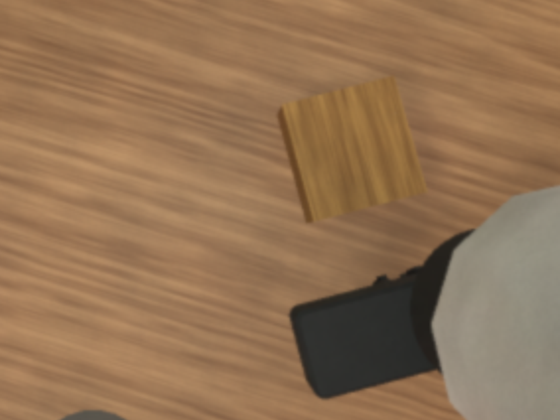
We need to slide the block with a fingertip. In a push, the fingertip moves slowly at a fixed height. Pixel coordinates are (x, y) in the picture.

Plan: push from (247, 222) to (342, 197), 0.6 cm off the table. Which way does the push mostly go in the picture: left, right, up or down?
right

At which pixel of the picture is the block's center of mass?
(348, 151)

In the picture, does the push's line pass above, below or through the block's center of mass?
Below it

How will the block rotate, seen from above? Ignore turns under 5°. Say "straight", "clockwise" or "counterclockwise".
counterclockwise
